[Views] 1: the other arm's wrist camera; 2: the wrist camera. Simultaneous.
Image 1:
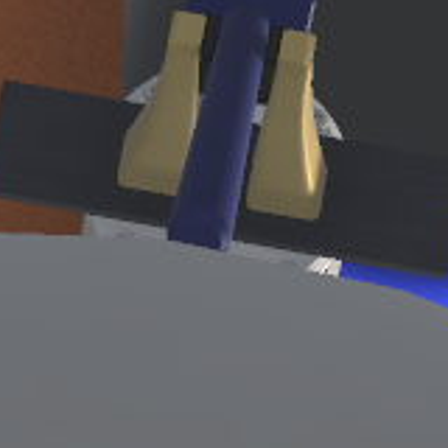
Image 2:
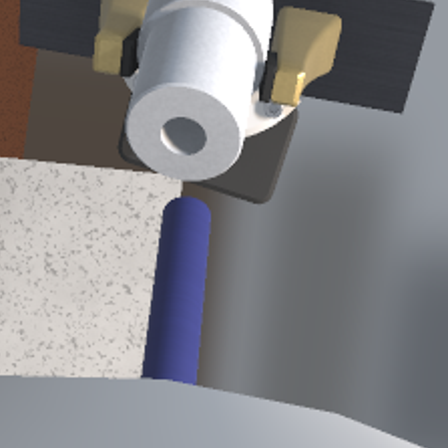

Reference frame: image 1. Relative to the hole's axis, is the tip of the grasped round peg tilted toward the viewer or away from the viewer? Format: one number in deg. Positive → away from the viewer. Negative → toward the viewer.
-4
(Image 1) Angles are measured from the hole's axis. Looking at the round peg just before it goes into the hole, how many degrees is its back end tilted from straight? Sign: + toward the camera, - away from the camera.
-4°
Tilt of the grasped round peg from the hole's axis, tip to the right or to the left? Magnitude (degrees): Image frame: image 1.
4° left
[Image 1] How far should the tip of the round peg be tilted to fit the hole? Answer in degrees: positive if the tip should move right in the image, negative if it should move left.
+4°
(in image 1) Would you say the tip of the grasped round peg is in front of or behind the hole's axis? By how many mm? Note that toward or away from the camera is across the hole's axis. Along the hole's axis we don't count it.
2.9 mm behind
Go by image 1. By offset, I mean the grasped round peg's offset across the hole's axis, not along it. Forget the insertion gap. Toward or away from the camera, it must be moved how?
Toward the camera
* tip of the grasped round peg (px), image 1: [197, 242]
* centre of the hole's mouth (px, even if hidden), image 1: [157, 326]
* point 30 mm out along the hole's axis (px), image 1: [178, 161]
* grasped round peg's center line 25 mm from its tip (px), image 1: [220, 141]
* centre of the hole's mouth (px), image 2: [183, 136]
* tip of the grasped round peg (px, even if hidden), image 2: [187, 210]
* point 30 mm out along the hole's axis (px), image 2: [152, 279]
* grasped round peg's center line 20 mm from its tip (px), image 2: [176, 311]
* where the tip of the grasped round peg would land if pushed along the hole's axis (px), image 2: [204, 126]
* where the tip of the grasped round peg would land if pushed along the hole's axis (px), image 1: [187, 351]
